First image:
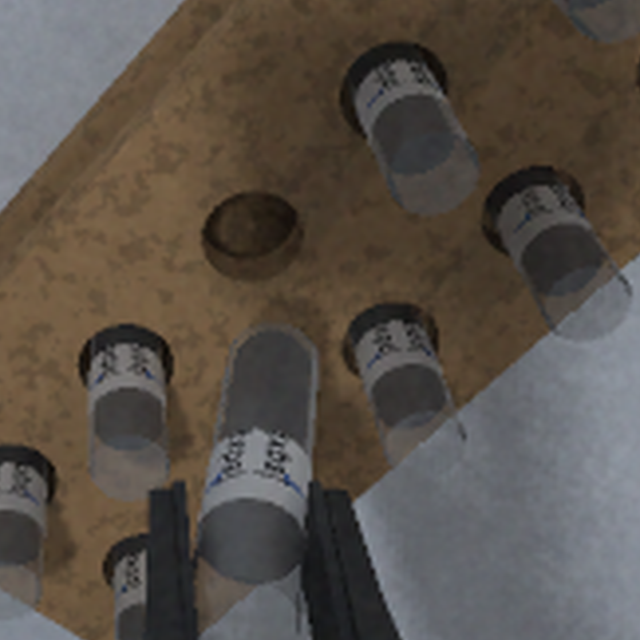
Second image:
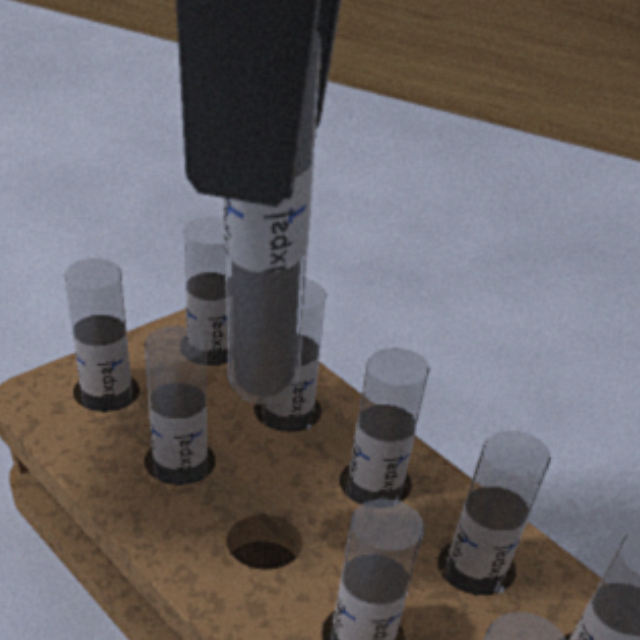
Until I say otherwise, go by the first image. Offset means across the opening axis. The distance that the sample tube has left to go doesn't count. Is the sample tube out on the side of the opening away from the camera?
No
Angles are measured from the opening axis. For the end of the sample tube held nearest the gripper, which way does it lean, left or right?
left
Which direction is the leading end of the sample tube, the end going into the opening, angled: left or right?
right
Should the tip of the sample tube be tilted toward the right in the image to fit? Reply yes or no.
no
